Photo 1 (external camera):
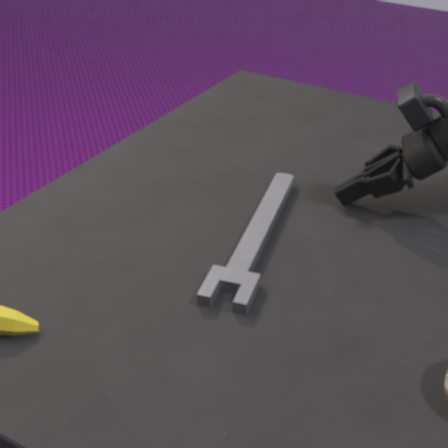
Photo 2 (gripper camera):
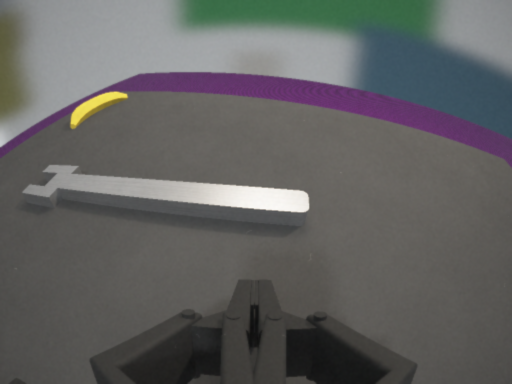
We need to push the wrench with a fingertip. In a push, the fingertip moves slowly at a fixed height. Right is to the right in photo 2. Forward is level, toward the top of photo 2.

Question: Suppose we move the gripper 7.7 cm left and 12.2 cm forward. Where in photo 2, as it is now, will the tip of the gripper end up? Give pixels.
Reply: [169, 166]

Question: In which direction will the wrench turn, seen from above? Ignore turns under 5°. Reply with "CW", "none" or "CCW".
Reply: CCW
